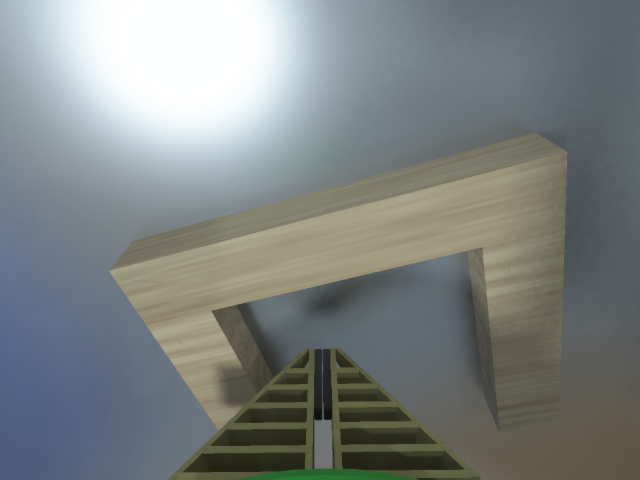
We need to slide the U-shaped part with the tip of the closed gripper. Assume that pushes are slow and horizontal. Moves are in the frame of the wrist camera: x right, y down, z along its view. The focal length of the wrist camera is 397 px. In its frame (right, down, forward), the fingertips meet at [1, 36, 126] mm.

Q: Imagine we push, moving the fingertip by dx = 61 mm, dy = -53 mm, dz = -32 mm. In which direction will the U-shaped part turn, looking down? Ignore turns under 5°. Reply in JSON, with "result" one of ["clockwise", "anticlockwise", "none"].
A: {"result": "none"}

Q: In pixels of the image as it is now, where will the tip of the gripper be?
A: [581, 167]
